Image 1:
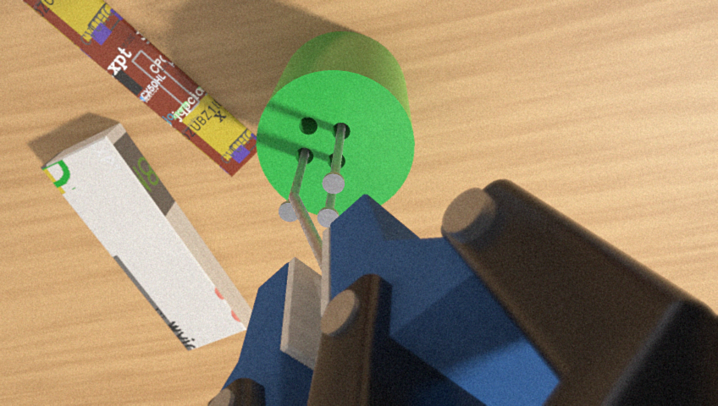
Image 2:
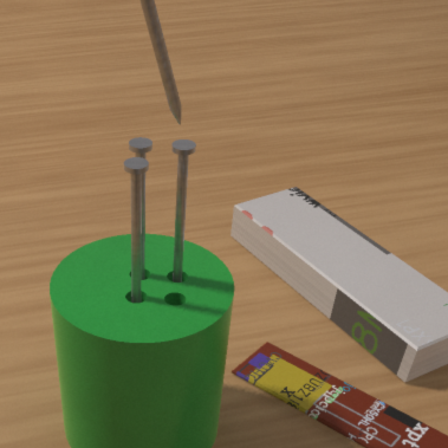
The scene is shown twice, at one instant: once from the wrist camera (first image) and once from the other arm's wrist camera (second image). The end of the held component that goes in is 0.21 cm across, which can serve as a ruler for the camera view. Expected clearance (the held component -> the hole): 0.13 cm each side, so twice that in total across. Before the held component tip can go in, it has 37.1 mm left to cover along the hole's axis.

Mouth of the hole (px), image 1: (308, 125)
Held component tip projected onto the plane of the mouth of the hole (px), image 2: (172, 300)
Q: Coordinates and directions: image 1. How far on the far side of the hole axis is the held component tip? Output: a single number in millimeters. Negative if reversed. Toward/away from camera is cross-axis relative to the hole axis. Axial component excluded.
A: -0.8
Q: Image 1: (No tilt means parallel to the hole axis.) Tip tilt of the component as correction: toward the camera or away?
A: As correction, the tip should be tilted 11° toward the camera.
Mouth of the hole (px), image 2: (175, 298)
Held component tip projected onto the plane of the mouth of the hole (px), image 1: (310, 123)
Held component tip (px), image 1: (291, 192)
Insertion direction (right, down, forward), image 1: [0.02, -0.49, 0.87]
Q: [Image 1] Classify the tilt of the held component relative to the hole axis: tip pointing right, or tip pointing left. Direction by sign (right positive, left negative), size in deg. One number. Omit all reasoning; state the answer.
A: -14
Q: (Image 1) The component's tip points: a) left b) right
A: a
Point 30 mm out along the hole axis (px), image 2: (181, 162)
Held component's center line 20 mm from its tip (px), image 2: (148, 4)
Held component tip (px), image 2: (180, 124)
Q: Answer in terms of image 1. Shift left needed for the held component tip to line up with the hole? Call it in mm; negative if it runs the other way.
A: 0.4
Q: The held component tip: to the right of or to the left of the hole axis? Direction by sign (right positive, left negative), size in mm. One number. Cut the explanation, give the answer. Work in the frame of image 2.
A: -0.6
